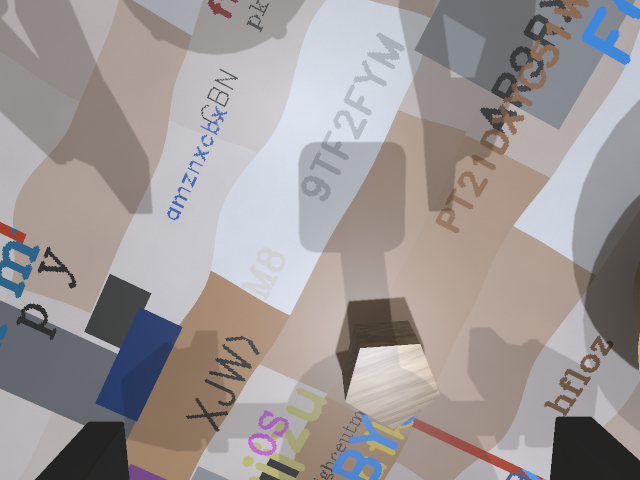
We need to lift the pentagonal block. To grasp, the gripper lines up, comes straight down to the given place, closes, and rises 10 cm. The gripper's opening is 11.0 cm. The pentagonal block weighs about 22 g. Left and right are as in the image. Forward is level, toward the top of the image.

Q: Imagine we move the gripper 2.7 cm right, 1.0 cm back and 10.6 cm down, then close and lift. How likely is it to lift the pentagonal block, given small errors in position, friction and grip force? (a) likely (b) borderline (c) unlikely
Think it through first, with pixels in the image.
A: Open fingertips: [271, 336] and [501, 334]
Their height above the table: 1.5 cm
Way in: clear.
The fingers overlap it by 1.5 cm from their tips.
Width at the pads: 3.3 cm
Once gripped, the pads press on it about 20° from head-on.
Weight: about 22 g
Center of mass: [387, 369], 1.5 cm horizontally from the middle of where it's gripped
The pads can hold that.
Answer: a
